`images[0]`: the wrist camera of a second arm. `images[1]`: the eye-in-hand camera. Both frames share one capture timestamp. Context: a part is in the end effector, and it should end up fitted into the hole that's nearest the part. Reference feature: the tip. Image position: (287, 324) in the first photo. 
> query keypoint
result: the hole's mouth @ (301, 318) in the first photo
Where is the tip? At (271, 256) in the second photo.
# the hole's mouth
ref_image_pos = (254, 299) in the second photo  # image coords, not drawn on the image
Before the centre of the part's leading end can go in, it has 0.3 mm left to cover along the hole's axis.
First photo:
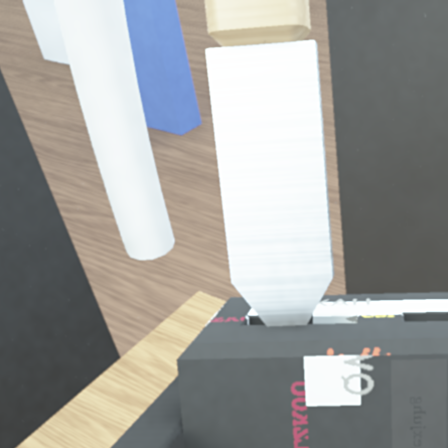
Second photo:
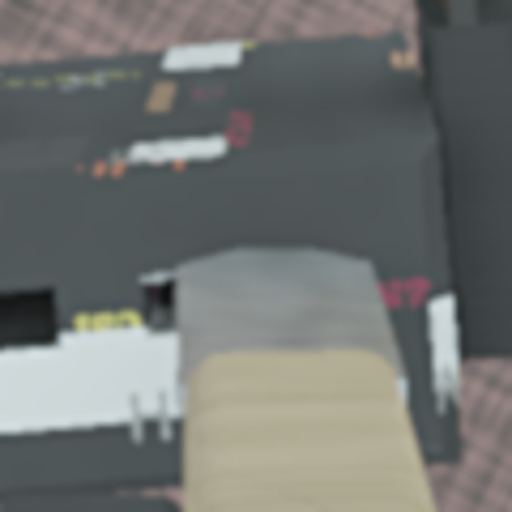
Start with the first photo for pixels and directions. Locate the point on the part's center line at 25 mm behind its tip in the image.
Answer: (273, 176)

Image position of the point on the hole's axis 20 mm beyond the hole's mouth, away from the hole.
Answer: (295, 205)

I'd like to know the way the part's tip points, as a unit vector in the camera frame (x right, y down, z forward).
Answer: [0.06, 0.98, 0.19]

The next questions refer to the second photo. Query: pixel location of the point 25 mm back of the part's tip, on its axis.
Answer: (281, 327)

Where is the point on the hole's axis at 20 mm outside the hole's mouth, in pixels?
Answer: (250, 356)

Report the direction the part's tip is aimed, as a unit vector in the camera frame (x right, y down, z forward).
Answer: [-0.08, -0.17, 0.98]

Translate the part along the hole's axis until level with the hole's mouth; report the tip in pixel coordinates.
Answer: (271, 255)

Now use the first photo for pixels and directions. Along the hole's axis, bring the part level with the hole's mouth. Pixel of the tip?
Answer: (287, 326)

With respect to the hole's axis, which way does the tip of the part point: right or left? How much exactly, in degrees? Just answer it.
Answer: Right, 2 degrees

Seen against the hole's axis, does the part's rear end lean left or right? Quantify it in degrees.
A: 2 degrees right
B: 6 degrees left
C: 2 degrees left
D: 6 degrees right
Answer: C

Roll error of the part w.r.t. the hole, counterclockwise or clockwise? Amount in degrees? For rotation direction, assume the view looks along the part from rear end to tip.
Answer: Clockwise, 4 degrees

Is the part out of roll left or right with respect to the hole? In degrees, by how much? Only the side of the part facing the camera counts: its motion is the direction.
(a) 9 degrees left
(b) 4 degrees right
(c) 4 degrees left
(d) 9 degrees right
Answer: c

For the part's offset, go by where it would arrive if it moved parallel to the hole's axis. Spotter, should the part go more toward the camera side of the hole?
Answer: No

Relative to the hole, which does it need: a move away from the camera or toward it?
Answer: away

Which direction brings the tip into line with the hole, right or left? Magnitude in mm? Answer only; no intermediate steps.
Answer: Right, 2.4 mm
